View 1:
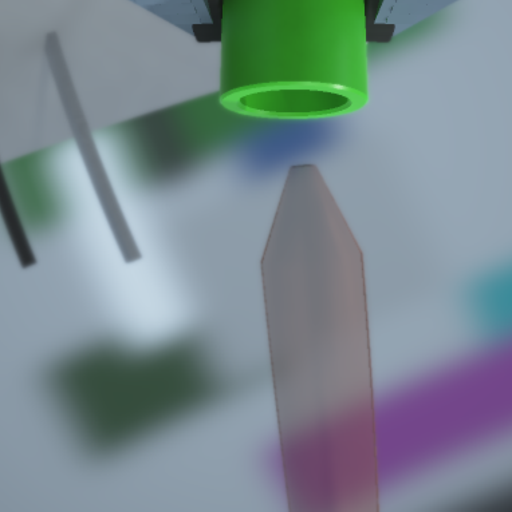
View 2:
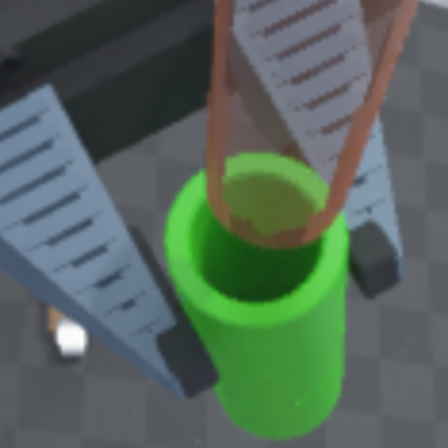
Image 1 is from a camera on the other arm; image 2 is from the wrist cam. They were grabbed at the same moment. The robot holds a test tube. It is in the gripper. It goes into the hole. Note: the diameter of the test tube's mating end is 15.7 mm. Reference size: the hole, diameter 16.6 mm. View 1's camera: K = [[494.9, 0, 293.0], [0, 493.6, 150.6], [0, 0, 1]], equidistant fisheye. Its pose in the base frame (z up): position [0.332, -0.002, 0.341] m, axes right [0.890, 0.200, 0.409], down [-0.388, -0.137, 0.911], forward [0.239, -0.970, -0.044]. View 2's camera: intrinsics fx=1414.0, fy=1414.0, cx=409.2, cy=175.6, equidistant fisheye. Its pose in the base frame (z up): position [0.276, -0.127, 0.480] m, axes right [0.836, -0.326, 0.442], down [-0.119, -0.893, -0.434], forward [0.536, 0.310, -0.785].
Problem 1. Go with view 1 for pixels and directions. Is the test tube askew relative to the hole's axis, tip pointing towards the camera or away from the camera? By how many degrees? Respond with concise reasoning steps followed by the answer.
If it were straight, the test tube would be seen about 84° from end-on
It's seen about 87° from end-on
Its tail end leans 87 - 84 = 3° away from the camera, so its tip points towards the camera
=> Towards, 3°
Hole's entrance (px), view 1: [293, 104]
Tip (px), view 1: [302, 165]
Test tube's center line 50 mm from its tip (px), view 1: [329, 460]
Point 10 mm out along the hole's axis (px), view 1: [294, 169]
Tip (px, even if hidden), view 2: [268, 219]
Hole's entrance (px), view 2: [255, 238]
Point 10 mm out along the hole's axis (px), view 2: [251, 212]
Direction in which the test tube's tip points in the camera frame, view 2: [-0.16, 0.34, 0.93]
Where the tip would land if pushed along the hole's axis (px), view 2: [271, 243]
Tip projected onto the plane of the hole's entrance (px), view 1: [302, 106]
